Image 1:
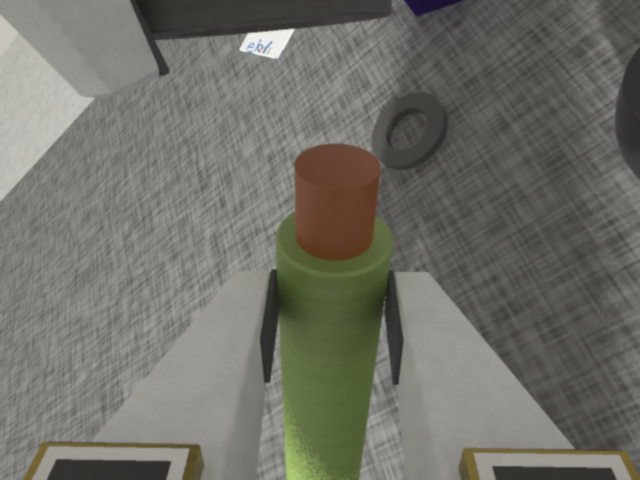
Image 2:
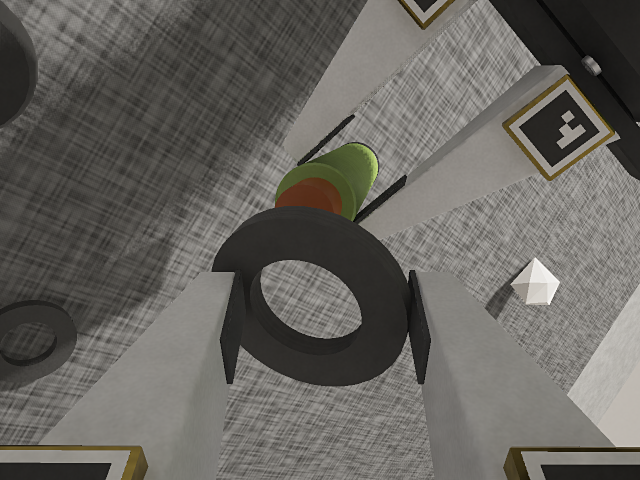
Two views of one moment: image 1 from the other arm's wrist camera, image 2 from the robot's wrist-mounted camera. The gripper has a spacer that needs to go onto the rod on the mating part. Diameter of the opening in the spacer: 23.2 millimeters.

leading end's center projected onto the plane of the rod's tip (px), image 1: (262, 151)
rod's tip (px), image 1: (337, 164)
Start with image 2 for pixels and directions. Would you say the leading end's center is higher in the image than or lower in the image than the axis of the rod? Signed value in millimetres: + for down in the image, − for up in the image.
12.3
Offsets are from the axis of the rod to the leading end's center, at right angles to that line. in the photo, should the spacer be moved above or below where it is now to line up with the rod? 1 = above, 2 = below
1
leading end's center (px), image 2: (312, 294)
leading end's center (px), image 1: (255, 28)
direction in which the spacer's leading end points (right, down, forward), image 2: [0.31, -0.50, 0.81]
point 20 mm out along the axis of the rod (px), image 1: (343, 45)
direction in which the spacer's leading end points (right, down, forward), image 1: [0.09, 0.93, 0.35]
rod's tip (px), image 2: (303, 215)
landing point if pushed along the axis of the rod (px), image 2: (328, 265)
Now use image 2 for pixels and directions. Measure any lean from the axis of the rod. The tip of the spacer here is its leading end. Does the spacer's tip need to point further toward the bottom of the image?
Yes
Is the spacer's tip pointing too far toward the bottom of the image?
No
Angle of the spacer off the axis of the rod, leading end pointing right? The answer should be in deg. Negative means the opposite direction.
9
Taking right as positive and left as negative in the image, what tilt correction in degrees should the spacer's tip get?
-9°
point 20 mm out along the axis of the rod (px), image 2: (284, 233)
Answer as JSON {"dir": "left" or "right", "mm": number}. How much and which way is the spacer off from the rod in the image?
{"dir": "right", "mm": 5.9}
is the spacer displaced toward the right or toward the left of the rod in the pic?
toward the right
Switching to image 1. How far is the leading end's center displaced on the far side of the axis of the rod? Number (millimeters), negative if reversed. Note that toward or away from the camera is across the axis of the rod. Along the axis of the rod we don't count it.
4.5
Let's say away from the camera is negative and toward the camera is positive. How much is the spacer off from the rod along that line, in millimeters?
-4.5 mm
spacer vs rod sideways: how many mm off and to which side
12.9 mm, left
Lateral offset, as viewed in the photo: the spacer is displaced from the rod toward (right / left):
Left
